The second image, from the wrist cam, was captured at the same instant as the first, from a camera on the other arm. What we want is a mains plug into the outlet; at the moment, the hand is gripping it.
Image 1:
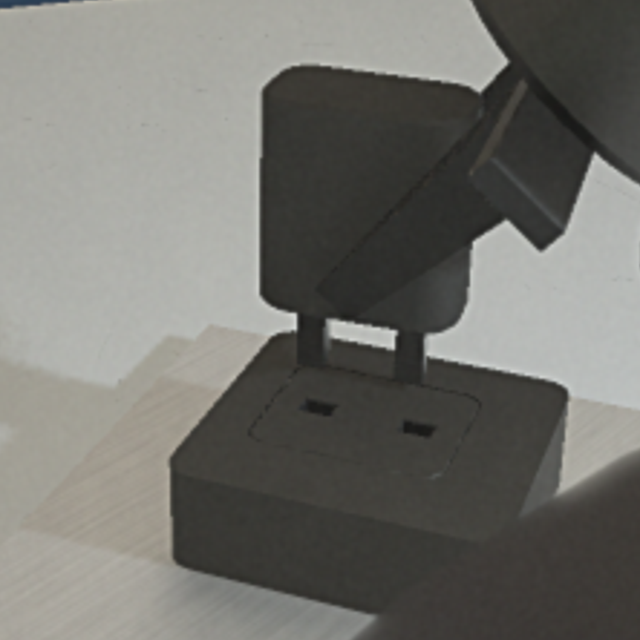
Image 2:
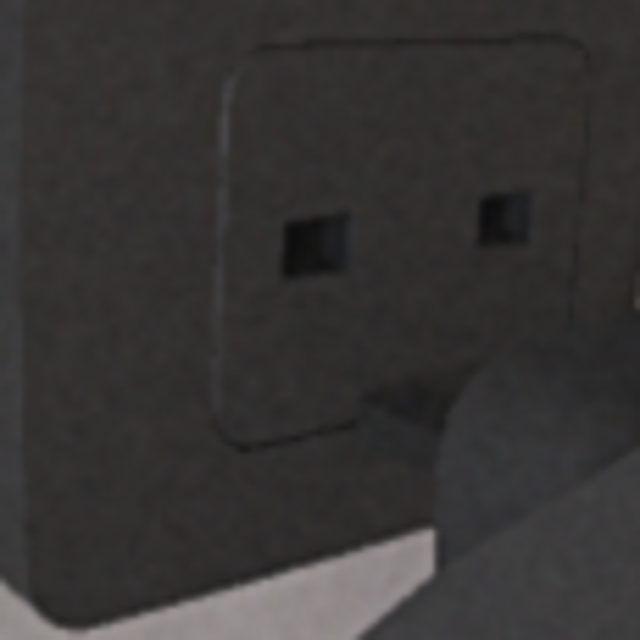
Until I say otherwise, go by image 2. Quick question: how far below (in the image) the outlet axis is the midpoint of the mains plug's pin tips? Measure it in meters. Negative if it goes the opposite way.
0.0107
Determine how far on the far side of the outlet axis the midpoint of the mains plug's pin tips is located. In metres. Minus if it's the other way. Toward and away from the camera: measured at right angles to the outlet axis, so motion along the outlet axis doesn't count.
0.0115
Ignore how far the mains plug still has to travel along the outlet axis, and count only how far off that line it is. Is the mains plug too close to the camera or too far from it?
Too far
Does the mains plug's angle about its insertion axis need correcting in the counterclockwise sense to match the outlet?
No.
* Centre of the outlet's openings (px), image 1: (366, 417)
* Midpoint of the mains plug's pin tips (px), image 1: (360, 371)
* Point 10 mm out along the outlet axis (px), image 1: (368, 376)
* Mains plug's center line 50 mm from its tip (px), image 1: (369, 162)
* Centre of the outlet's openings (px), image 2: (418, 232)
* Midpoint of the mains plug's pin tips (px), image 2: (474, 380)
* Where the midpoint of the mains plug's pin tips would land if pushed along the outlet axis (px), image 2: (460, 374)
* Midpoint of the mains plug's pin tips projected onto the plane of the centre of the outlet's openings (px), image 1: (360, 379)
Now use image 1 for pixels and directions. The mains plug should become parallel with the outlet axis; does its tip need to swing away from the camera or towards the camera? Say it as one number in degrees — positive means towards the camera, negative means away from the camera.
1
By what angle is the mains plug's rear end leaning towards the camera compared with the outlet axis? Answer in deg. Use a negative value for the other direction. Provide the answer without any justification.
1
